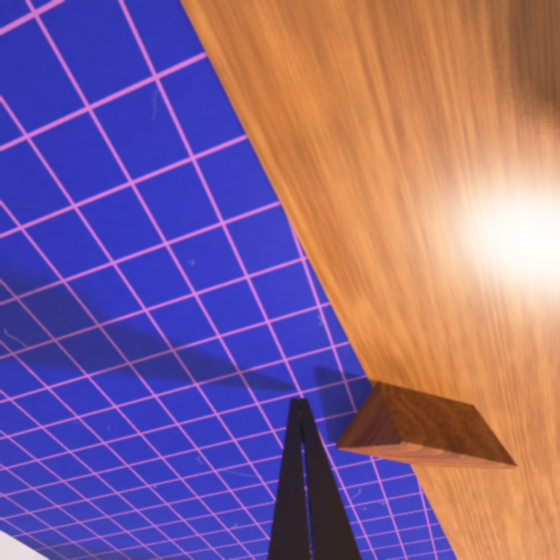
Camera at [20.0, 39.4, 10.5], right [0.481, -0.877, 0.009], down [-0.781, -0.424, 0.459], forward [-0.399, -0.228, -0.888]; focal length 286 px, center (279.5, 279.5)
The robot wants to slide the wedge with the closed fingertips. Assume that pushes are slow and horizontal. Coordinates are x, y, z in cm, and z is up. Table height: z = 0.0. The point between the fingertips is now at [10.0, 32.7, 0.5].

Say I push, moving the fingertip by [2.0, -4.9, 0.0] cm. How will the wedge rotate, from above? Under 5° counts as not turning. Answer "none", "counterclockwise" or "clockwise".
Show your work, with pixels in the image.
The push goes from [298, 400] to [401, 406].
In the image, it goes mostly right.
The center of mass is at [417, 435]. Projected to the push's height, it's at [412, 425].
The push's line passes above the center of mass.
Pushing right, above the center of mass, turns it clockwise.
Answer: clockwise
